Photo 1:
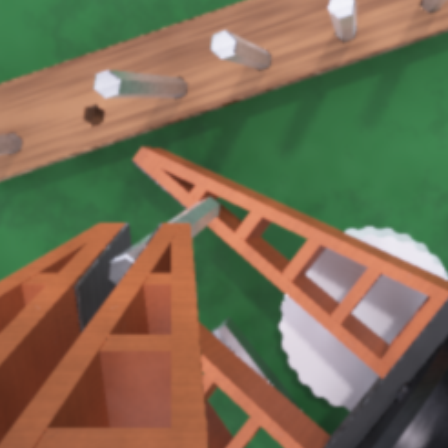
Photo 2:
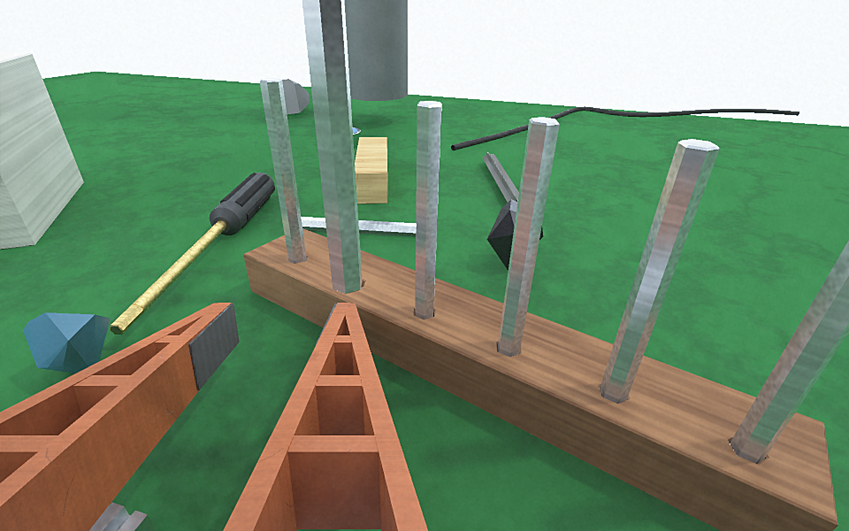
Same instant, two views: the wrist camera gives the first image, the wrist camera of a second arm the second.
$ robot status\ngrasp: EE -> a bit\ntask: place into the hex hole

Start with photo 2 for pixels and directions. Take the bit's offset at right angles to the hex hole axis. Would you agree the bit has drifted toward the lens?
Yes
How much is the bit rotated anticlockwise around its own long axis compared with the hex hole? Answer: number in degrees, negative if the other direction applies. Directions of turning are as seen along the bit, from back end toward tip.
5
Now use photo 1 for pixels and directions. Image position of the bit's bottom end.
(209, 208)
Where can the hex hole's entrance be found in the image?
(94, 115)
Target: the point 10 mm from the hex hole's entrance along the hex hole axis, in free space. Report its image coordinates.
(80, 116)
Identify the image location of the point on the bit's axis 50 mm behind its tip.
(147, 255)
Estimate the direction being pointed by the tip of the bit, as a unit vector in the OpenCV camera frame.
[0.00, -0.11, 0.99]
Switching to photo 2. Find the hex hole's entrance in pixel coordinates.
(355, 282)
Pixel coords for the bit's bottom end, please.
(347, 286)
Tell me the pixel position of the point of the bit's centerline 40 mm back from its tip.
(327, 44)
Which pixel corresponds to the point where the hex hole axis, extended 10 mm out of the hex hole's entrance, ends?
(353, 254)
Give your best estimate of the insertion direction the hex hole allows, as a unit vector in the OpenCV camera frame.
[-0.02, 0.85, 0.52]
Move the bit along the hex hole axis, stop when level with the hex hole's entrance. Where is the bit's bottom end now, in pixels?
(357, 393)
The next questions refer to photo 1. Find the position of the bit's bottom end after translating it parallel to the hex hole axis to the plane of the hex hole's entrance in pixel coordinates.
(230, 192)
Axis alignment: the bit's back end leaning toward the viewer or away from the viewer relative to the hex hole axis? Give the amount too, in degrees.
0 degrees
